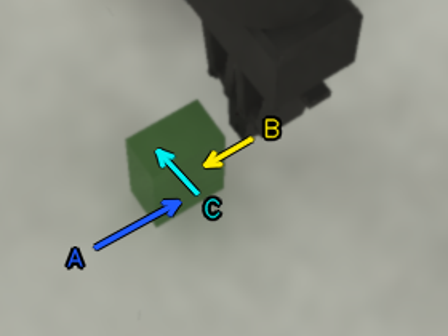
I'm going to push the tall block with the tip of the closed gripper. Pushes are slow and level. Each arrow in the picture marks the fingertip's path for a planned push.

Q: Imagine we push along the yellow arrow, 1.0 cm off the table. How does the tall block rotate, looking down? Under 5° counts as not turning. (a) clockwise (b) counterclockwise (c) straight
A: c
